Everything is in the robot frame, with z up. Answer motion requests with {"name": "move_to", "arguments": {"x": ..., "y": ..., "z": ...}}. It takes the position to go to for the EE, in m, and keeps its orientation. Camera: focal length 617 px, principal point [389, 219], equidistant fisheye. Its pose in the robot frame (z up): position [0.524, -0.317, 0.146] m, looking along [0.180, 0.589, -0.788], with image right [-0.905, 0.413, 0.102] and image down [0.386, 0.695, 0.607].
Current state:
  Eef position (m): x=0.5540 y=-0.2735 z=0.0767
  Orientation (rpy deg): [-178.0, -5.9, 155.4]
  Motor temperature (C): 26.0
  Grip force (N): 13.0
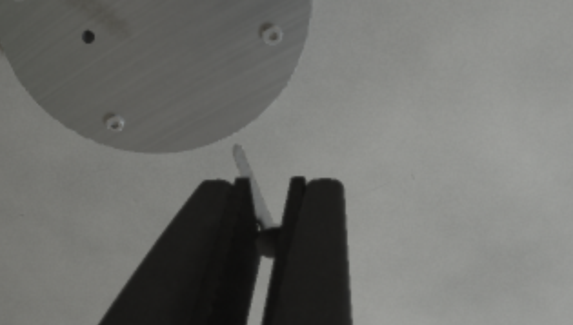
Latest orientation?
[-178.0, -5.9, 155.4]
